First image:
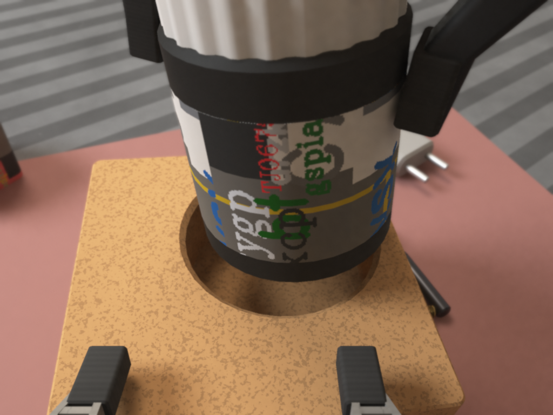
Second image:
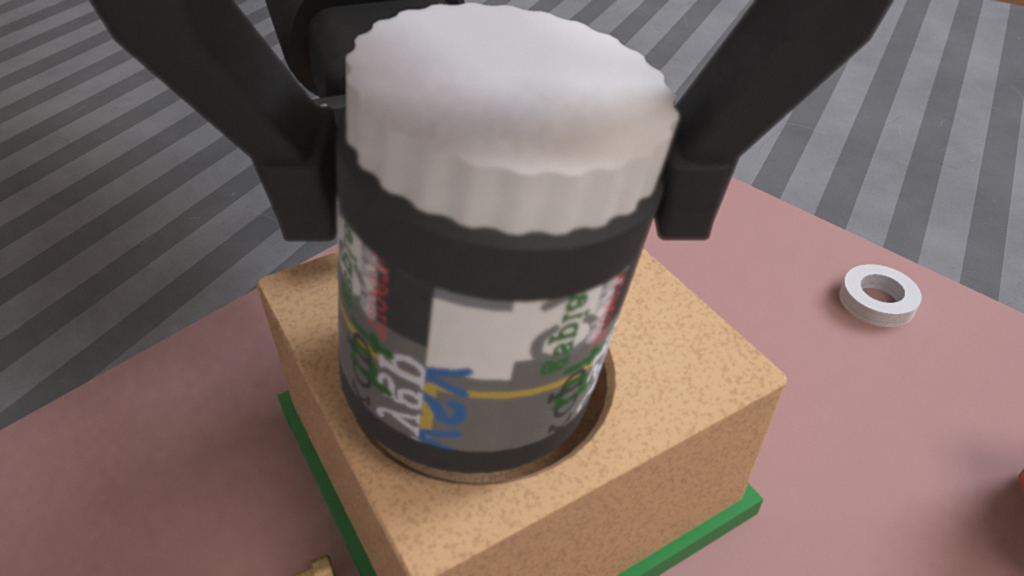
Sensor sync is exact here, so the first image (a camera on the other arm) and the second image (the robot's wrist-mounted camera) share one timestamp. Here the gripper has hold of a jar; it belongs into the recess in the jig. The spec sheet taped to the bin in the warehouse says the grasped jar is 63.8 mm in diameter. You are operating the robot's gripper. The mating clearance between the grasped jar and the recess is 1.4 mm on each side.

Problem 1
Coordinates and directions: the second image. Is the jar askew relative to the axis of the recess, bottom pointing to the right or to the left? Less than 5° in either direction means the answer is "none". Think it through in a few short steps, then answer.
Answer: Bottom at x=466, y=369
50 mm back along its center line: x=492, y=217
If it were straight, that would be at x=457, y=213
The difference has a component of 34.5 px to the right
At about 4.74 px/mm, that's 34.5 / 4.74 = 7.3 mm
Its top leans asin(7.3 / 50) = 8° that way, so its bottom points to the left
Answer: left
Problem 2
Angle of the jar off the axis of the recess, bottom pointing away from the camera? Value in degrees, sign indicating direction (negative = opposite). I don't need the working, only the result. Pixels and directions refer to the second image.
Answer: 1
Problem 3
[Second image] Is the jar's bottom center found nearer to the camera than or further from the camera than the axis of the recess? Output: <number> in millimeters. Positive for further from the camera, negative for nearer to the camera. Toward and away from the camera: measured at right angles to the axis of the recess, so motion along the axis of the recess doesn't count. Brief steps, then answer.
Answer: The second image: bottom at x=466, y=369, recess at x=482, y=369
The first image: bottom at x=296, y=214, recess at x=280, y=230
Let g be the gap along the axis, d the offset away from the second image's camera, and s the offset to the right in the second image
s ≈ -4.1 mm
In the second image it looks 0.2 mm out along the axis: 0.66 g + 0.76 d + 0.01 s = 0.2
In the first image it looks 6.2 mm out along the axis: 0.67 g - 0.72 d + 0.18 s = 6.2
Solving: g = 5.5 mm, d = -4.5 mm
Answer: -4.5
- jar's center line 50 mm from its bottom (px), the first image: x=287, y=82
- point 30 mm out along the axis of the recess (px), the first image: x=286, y=165
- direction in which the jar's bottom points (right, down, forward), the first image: [0.08, 0.74, 0.66]
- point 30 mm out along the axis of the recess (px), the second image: x=479, y=287
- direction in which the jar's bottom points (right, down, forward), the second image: [-0.15, 0.72, 0.68]
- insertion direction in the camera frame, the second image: [0.00, 0.73, 0.68]
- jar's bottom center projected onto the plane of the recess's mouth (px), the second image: x=467, y=383
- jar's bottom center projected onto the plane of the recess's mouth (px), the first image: x=295, y=224
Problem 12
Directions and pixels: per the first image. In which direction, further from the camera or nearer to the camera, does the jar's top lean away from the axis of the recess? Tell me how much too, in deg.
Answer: further, 3°
